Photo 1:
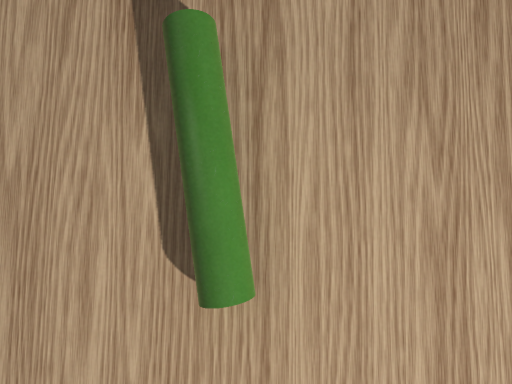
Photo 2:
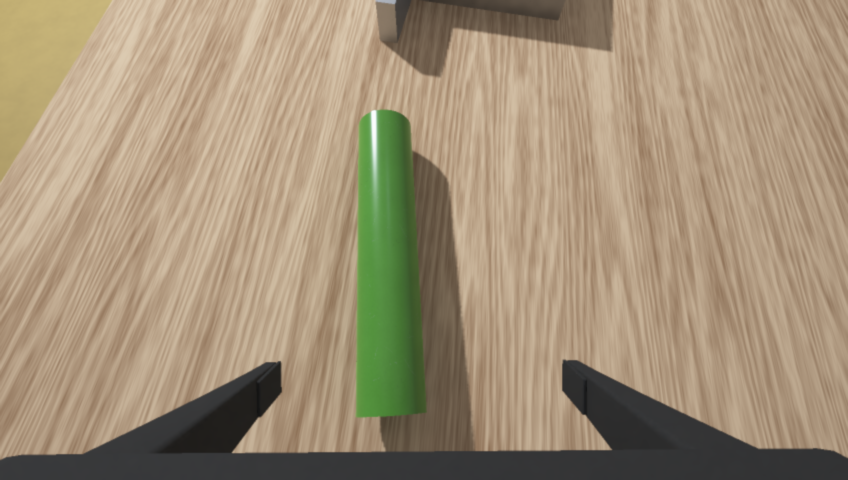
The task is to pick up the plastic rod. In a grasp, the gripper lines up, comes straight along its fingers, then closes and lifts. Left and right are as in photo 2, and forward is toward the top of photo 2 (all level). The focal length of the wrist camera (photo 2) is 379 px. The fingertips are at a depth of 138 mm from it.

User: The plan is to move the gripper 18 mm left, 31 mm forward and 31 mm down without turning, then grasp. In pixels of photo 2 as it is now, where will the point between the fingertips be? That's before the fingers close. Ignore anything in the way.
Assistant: [384, 309]

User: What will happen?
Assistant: The fingers miss it, and close on air.

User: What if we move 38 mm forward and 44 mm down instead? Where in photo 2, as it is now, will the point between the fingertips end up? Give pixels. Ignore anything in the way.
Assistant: [422, 301]

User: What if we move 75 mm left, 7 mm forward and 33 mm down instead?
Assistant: [255, 362]
